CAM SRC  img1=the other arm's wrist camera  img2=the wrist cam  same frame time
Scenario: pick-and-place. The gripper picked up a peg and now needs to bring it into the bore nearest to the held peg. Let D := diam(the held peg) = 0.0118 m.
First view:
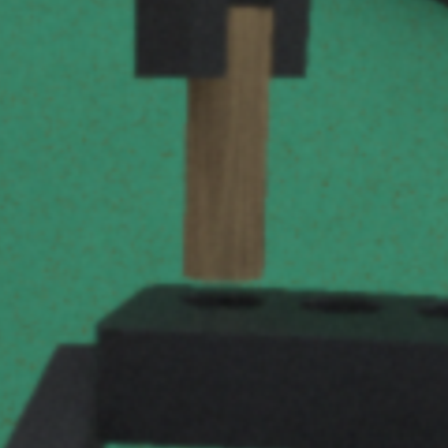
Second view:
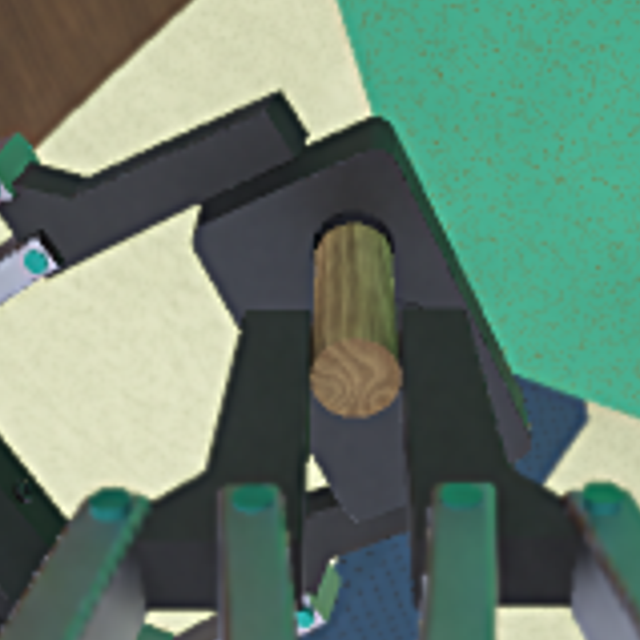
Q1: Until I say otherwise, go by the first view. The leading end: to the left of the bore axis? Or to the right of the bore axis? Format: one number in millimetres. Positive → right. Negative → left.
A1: 0.0
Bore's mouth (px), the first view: [223, 300]
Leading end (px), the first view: [223, 275]
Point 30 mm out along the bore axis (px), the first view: [228, 95]
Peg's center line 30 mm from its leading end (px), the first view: [228, 69]
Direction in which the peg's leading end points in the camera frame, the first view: [-0.05, 0.95, 0.31]
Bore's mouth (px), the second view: [353, 249]
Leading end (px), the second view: [353, 258]
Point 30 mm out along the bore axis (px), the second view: [354, 336]
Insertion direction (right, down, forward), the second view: [-0.03, -0.52, 0.85]
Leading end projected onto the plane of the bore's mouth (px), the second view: [353, 249]
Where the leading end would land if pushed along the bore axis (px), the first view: [223, 300]
